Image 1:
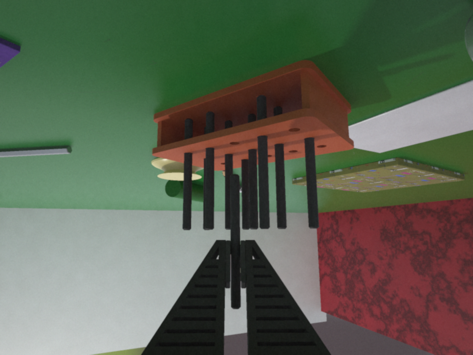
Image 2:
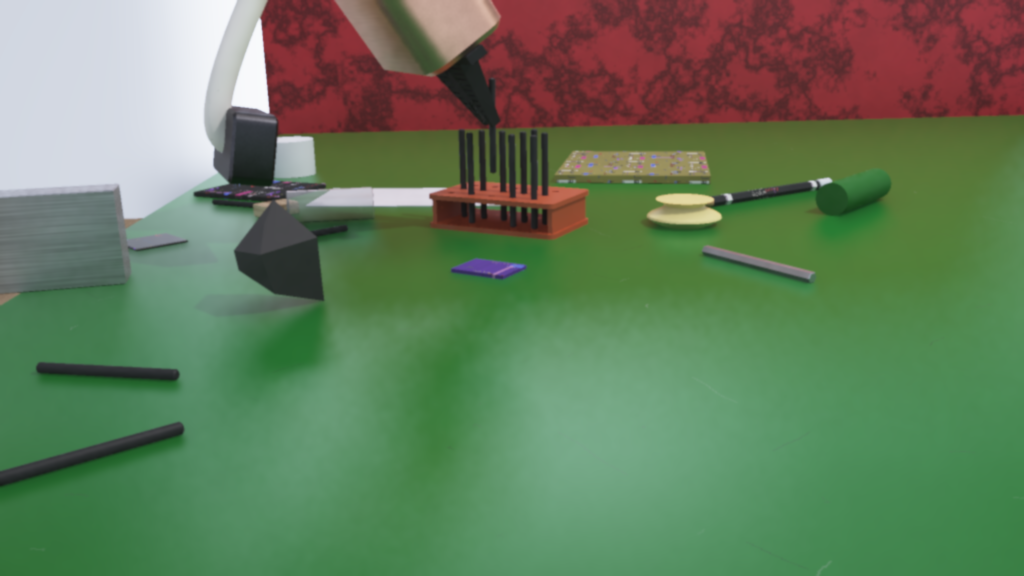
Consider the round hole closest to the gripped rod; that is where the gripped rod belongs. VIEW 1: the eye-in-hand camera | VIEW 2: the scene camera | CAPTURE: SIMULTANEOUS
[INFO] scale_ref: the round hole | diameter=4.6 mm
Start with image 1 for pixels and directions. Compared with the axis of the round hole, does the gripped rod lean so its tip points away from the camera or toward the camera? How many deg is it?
toward, 1 degree
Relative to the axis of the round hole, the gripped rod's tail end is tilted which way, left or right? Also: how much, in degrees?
0 degrees
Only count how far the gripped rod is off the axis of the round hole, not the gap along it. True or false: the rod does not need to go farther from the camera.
True
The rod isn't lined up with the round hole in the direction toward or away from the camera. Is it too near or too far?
Too far
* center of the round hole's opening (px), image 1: (234, 143)
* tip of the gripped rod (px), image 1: (234, 174)
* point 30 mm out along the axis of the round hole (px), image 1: (235, 209)
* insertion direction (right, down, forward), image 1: [-0.01, -0.98, 0.17]
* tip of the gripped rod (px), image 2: (493, 172)
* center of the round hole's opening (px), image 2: (491, 195)
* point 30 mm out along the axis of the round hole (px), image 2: (490, 147)
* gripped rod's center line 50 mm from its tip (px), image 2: (492, 90)
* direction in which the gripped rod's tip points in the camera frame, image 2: [0.01, 0.96, 0.27]
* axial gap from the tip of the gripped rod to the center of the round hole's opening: 0.0143 m
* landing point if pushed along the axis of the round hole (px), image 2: (493, 195)
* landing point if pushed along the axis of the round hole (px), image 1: (234, 144)
